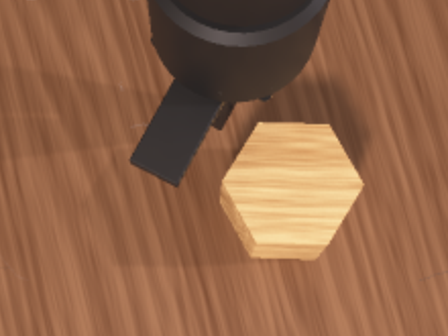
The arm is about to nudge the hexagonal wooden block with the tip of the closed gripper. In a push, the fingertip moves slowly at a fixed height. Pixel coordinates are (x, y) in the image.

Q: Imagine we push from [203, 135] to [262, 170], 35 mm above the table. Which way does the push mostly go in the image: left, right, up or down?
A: right

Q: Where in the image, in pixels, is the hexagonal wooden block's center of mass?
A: [288, 193]

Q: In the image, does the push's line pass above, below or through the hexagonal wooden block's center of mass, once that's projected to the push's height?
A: Through it

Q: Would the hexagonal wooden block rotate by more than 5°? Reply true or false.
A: false
